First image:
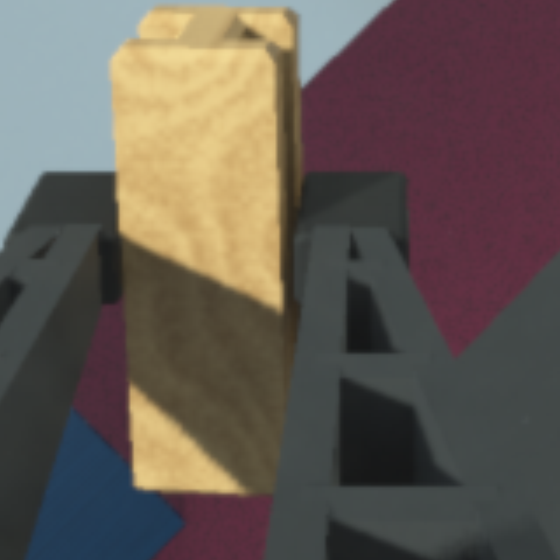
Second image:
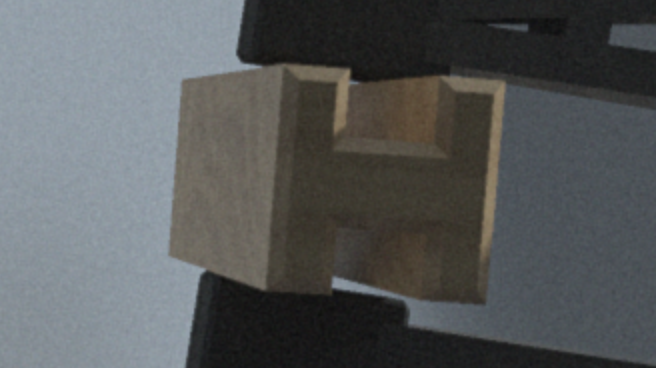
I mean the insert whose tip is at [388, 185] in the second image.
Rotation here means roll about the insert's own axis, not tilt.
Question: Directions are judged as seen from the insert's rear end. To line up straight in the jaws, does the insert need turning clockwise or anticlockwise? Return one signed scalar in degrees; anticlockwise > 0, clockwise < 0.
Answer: 5

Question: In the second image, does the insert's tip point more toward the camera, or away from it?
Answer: Toward
